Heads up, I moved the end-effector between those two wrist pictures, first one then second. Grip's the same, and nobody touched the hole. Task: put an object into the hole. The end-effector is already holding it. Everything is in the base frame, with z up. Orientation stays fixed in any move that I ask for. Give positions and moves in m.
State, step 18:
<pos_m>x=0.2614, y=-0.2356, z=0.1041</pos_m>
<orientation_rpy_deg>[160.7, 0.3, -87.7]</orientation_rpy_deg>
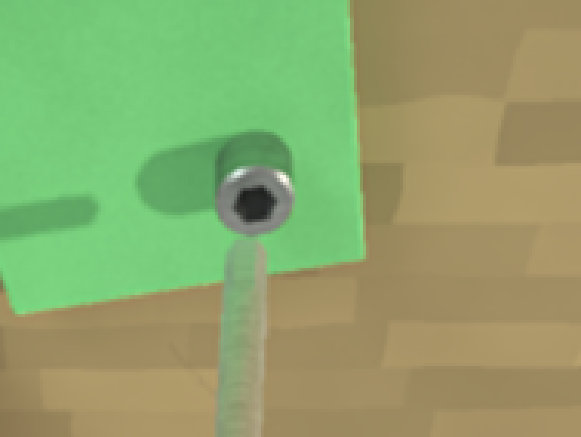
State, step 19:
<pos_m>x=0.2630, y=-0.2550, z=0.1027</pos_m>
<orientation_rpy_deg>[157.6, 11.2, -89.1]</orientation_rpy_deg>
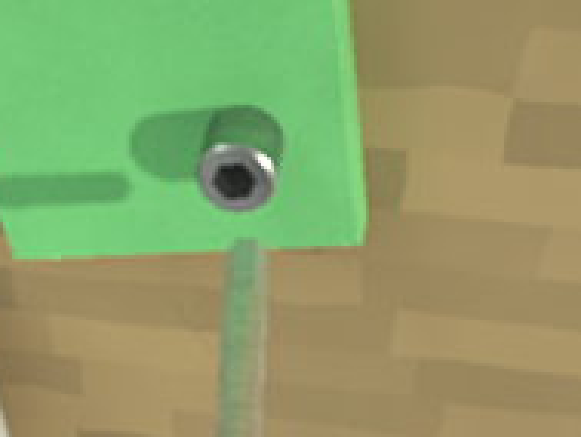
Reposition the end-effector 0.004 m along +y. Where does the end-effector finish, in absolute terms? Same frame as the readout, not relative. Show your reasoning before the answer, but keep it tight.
Now at x=0.2630, y=-0.2550, z=0.1027
Move by x=0.0000, y=0.0040, z=0.0000
x: 0.2630 + 0.0000 = 0.2630
y: -0.2550 + 0.0040 = -0.2510
z: 0.1027 + 0.0000 = 0.1027
So: x=0.2630, y=-0.2510, z=0.1027
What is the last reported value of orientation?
[157.6, 11.2, -89.1]
